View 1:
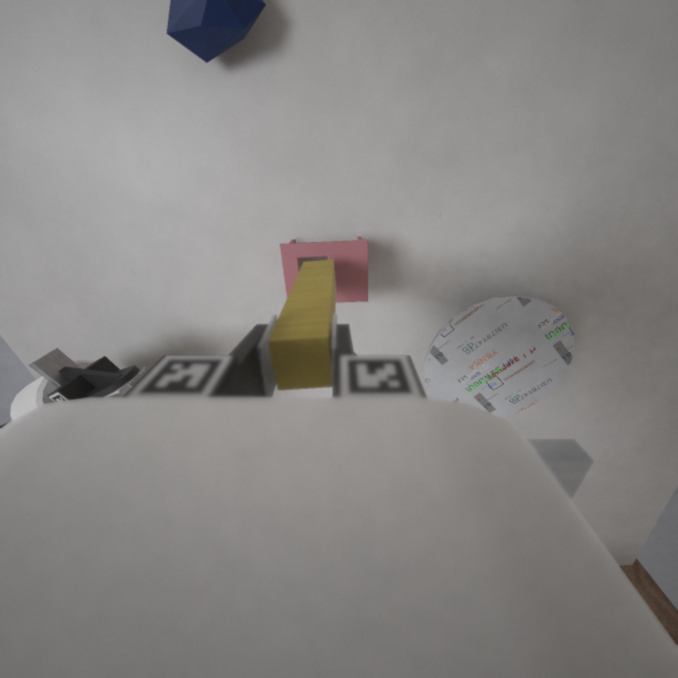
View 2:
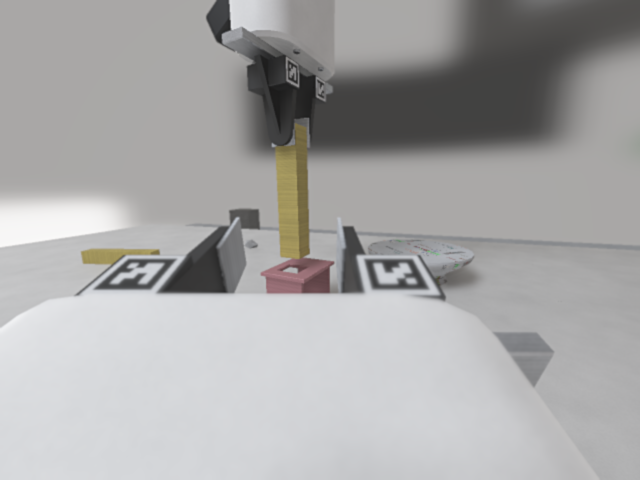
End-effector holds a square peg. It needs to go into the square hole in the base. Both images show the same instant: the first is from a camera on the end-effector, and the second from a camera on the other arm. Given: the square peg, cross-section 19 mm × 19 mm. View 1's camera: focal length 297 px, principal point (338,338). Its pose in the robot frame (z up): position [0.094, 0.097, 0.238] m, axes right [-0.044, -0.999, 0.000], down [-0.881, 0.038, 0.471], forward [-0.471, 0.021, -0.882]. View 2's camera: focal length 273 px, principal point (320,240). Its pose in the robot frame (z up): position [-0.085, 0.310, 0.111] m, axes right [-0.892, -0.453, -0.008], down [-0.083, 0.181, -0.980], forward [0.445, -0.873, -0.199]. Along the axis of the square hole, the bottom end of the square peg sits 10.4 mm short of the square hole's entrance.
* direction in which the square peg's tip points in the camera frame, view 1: [0.00, -0.46, 0.89]
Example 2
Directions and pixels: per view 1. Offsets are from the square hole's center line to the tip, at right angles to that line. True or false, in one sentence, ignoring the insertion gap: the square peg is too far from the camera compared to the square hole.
False, it is not too far from the camera.
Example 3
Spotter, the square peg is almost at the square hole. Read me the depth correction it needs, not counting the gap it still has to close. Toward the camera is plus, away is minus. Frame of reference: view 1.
-1.8 mm
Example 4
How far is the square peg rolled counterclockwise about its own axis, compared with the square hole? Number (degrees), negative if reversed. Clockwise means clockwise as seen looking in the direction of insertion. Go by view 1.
+2
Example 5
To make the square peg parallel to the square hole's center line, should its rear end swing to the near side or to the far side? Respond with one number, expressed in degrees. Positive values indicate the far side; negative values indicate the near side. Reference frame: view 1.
+1
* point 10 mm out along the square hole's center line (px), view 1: (312,276)
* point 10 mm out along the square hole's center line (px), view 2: (292,257)
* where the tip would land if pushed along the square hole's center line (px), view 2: (295,266)
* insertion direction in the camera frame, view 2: [0.01, 0.98, 0.20]
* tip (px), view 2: (295,255)
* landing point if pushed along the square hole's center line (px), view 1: (321,271)
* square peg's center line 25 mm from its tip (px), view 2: (294,227)
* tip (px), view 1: (320,275)
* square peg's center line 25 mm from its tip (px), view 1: (317,287)
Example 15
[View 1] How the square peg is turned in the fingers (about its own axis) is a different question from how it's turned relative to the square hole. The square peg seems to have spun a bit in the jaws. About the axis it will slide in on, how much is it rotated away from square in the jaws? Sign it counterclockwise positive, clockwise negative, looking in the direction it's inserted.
4°
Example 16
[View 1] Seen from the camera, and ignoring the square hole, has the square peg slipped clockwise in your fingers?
No
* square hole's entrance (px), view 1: (314,272)
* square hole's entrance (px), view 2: (293,268)
